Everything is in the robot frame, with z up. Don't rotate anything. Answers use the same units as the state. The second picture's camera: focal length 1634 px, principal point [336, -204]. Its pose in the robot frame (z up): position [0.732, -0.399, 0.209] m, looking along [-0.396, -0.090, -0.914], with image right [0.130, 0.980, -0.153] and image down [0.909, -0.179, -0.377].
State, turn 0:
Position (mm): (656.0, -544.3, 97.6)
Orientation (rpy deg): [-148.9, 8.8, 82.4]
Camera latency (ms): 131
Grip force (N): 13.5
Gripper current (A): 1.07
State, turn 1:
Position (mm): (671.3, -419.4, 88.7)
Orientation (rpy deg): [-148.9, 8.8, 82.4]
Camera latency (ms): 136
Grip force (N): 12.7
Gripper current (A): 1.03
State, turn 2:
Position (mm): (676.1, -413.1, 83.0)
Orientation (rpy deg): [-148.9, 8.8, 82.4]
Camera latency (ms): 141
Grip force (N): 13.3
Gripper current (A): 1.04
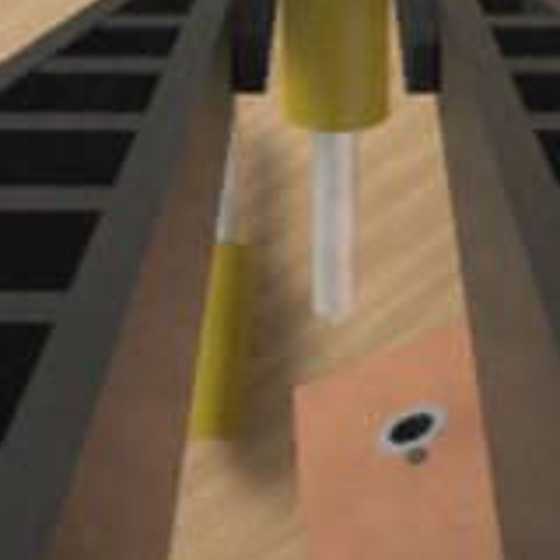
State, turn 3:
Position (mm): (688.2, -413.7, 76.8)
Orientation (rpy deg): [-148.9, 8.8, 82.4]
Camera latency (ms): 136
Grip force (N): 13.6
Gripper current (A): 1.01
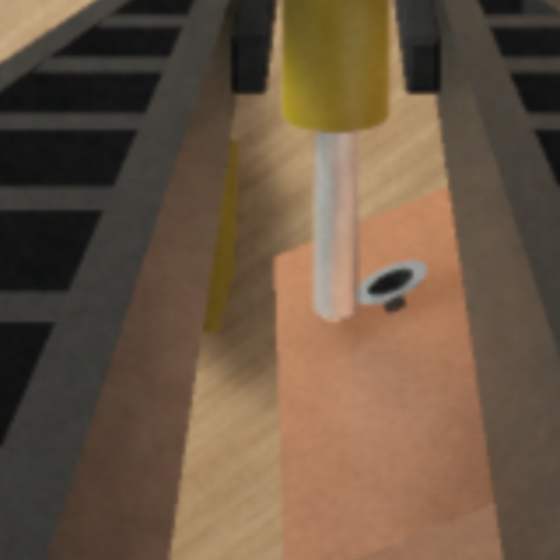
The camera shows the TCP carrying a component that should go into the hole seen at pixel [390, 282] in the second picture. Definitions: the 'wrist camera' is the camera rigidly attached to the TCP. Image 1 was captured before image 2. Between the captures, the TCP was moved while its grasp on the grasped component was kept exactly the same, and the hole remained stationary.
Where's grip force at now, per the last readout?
13.6 N
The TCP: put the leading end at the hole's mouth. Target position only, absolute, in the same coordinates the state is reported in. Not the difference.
(685.7, -409.2, 71.3)
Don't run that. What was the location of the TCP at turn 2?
(676.1, -413.1, 83.0)
